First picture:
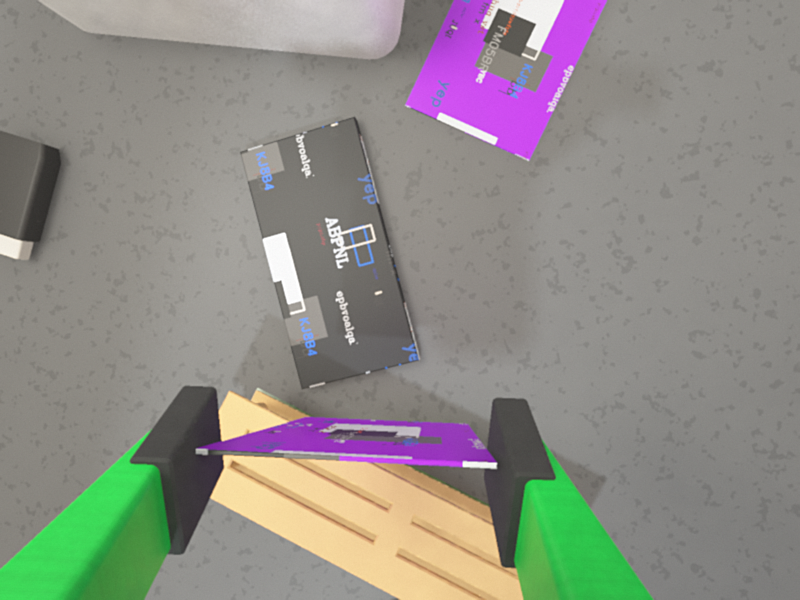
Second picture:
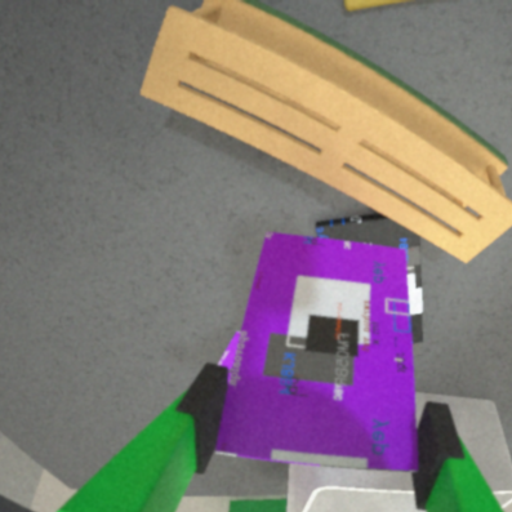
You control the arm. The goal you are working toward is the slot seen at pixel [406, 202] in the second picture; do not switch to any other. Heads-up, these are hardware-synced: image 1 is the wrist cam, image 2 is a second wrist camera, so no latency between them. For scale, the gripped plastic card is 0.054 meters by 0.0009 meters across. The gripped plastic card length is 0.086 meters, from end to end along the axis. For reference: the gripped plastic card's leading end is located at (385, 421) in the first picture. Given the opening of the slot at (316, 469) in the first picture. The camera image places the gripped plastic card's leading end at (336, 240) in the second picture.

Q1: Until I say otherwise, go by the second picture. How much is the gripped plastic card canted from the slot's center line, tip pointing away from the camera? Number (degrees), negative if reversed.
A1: 0.7

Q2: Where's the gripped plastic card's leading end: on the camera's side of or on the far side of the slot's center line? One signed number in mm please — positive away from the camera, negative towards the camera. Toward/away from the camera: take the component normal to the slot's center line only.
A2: 14.5

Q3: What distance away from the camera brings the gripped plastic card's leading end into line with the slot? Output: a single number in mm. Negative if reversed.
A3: -14.5

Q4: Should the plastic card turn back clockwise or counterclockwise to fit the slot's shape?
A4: clockwise

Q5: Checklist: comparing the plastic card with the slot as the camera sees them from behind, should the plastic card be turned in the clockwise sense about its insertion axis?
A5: Yes

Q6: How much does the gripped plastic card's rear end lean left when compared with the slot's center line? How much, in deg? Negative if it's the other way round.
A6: -2.4

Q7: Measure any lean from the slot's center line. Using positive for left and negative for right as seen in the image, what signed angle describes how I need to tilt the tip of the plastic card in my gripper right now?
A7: -2.4°

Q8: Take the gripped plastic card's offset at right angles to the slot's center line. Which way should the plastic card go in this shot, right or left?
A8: It should go right.

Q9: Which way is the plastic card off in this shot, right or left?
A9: It's off to the left.
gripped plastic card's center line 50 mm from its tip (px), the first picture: (367, 437)
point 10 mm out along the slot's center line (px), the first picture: (311, 474)
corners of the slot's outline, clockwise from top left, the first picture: (247, 430), (391, 504), (388, 511), (244, 436)
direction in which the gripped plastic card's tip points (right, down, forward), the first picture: [0.07, 0.16, 0.99]
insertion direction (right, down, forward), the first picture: [0.03, 0.17, 0.98]
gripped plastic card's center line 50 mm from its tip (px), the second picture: (326, 350)
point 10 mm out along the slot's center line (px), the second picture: (407, 219)
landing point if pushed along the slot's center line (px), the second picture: (338, 226)
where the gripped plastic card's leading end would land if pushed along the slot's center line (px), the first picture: (386, 420)

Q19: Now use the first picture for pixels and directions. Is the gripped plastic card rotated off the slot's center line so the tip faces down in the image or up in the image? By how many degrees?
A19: up, 0.9°
